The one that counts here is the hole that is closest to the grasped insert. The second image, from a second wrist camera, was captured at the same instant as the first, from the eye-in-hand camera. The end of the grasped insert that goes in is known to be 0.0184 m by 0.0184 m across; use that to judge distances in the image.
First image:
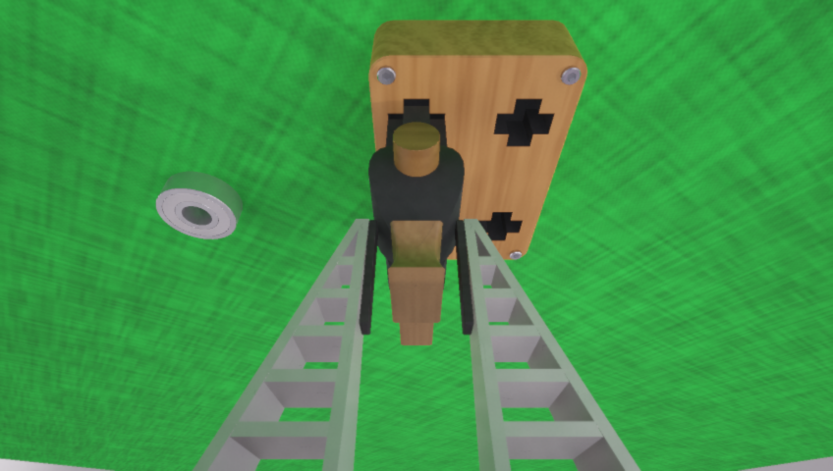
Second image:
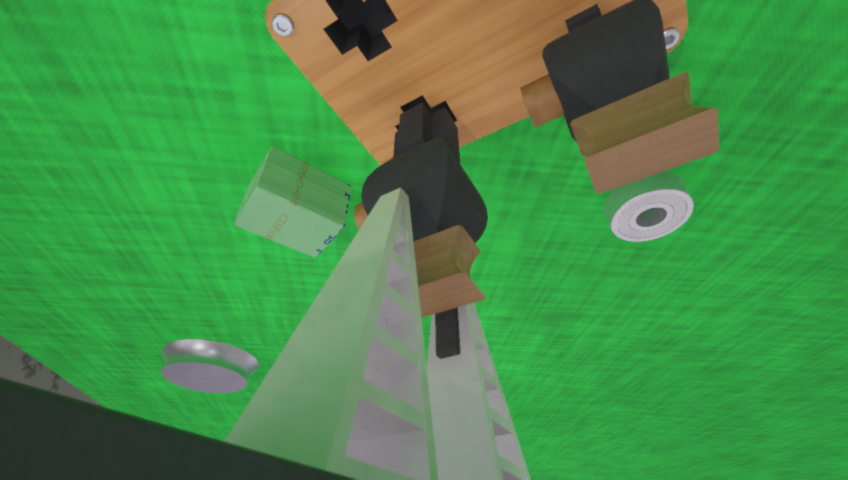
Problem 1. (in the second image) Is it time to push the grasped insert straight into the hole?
Yes. It's lined up and straight, so guide it straight in.
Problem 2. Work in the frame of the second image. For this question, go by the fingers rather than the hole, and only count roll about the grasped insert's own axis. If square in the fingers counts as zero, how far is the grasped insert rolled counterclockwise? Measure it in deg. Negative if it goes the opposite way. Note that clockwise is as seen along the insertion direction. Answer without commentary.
0
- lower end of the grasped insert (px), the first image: [416, 129]
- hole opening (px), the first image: [416, 124]
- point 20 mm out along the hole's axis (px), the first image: [416, 163]
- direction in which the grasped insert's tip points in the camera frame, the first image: [0.00, -0.77, 0.64]
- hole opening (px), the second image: [425, 123]
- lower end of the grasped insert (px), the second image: [426, 128]
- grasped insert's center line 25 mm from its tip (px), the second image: [426, 181]
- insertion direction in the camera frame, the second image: [0.00, -0.77, 0.64]
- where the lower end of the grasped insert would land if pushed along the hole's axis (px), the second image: [425, 123]
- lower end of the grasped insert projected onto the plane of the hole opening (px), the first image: [416, 124]
